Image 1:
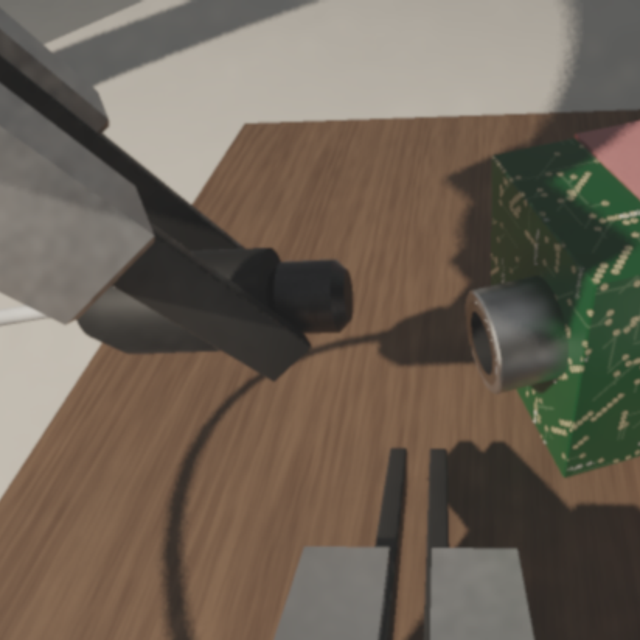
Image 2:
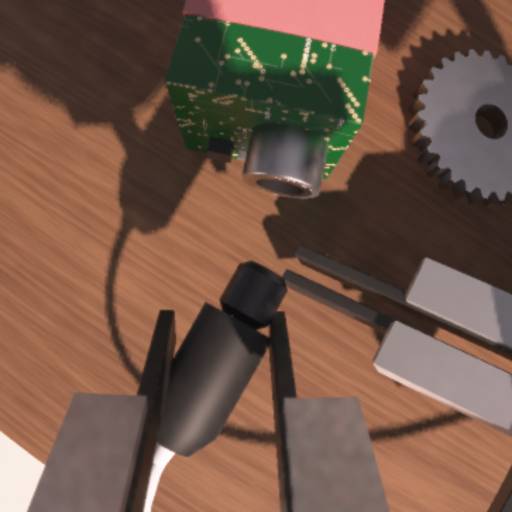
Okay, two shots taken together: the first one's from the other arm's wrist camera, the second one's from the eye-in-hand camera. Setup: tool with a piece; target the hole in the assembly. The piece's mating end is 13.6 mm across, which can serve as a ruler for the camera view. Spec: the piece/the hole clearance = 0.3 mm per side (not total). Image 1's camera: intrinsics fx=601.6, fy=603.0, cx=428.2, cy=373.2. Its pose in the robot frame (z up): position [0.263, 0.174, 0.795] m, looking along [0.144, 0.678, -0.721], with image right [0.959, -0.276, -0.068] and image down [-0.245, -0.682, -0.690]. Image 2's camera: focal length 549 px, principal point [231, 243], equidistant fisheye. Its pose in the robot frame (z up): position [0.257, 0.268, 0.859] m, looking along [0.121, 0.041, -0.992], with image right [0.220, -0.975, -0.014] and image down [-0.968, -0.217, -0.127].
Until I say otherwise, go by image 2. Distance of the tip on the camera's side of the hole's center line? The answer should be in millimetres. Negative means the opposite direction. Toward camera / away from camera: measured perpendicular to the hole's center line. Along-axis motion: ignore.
21.4

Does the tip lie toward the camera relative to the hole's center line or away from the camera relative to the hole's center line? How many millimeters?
toward, 21.4 mm

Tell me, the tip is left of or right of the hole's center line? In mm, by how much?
right, 1.4 mm

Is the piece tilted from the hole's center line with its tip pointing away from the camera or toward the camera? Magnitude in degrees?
away, 1 deg

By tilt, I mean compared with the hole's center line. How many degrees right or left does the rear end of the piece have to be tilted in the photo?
17° right.
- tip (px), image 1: [348, 295]
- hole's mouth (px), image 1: [481, 343]
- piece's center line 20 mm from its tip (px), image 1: [243, 300]
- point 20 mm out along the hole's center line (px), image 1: [392, 365]
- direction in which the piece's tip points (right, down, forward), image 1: [1.00, -0.03, -0.05]
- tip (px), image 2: [267, 270]
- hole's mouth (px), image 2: [280, 186]
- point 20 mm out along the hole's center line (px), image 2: [265, 254]
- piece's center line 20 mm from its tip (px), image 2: [227, 342]
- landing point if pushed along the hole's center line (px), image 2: [289, 168]
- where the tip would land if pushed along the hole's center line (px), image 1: [482, 264]
